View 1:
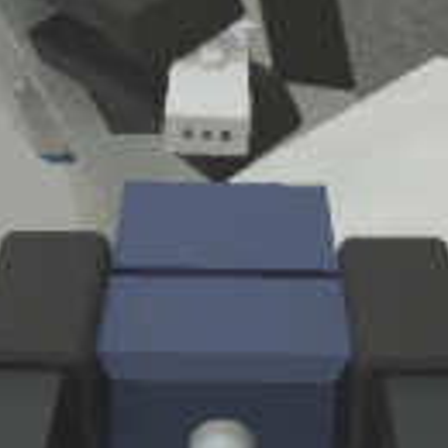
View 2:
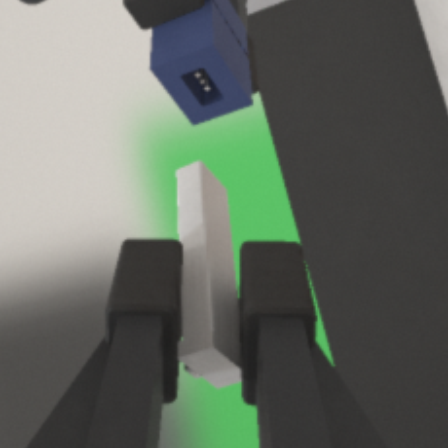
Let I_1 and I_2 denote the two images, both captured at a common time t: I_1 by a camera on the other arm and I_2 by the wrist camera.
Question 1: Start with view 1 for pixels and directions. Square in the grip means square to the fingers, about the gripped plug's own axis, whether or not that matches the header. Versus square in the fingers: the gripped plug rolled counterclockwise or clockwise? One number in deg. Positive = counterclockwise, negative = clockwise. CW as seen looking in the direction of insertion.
29

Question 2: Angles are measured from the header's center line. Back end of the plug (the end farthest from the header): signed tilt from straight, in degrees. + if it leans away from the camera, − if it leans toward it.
3°

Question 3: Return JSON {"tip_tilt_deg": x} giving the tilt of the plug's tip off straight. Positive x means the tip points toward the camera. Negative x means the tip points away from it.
{"tip_tilt_deg": 3}

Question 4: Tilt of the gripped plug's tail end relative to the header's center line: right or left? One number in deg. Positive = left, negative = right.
0

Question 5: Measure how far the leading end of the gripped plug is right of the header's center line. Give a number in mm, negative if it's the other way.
-2.1

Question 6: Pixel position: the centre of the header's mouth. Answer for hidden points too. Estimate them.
[224, 250]

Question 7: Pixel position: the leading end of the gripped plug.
[206, 135]

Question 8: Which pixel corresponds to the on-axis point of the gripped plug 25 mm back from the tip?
[210, 51]

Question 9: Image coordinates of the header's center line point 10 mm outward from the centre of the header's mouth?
[225, 191]

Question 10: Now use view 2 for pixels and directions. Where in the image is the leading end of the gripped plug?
[202, 179]

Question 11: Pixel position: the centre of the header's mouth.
[202, 87]

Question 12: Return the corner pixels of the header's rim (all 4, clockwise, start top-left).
[179, 75], [203, 66], [225, 98], [202, 107]

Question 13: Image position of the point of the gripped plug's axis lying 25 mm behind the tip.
[212, 333]

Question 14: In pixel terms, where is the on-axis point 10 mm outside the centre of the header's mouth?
[203, 128]

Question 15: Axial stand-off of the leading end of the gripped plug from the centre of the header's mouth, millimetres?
22.5 mm

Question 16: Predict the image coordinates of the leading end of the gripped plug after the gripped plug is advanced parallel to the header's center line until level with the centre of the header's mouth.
[200, 79]

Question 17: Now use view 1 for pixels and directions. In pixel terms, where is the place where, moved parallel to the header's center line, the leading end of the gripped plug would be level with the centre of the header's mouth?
[200, 255]

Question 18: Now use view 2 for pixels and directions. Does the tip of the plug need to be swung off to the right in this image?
Yes.

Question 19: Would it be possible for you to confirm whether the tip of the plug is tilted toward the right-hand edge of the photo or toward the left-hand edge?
It is tilted toward the left-hand edge.
